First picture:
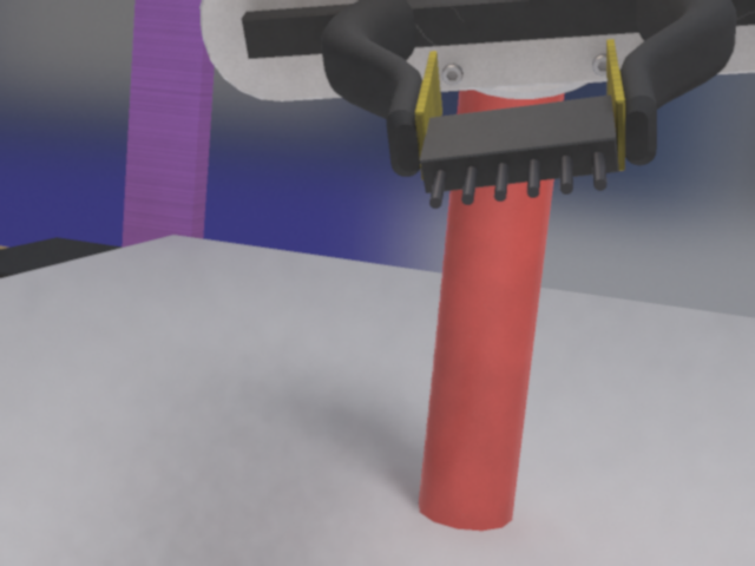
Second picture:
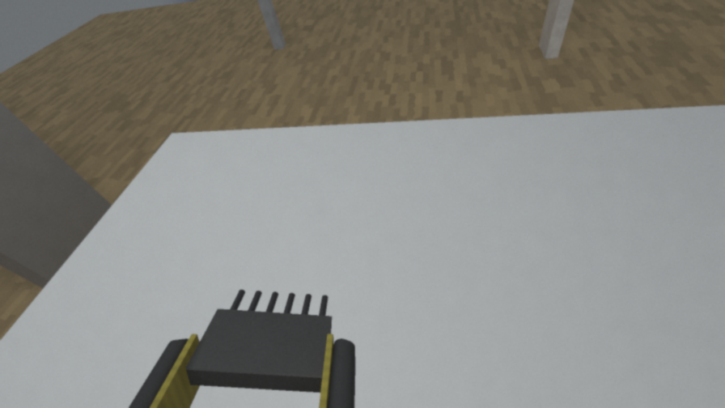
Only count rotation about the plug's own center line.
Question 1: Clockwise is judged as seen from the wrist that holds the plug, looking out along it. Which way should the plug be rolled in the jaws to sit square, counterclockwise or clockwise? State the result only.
Counterclockwise

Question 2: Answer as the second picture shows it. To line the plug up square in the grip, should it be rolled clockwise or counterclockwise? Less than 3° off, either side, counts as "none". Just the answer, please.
Counterclockwise

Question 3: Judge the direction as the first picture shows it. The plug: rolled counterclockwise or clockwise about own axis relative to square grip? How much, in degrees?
Counterclockwise, 4°

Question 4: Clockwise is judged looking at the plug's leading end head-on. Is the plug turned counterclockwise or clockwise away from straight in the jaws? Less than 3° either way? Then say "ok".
Counterclockwise
